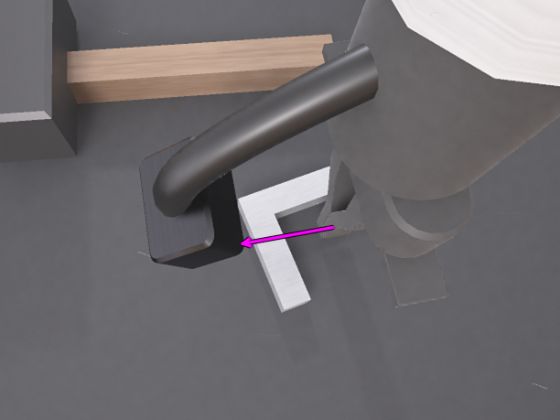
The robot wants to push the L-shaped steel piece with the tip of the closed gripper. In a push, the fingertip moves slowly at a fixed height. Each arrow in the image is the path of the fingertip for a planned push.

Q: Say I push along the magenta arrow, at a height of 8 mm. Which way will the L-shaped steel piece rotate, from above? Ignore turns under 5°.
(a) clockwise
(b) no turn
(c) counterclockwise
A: a

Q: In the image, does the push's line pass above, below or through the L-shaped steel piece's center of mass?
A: Below it

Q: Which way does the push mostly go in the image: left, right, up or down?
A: left

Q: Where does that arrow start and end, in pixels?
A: From (332, 227) to (242, 243)
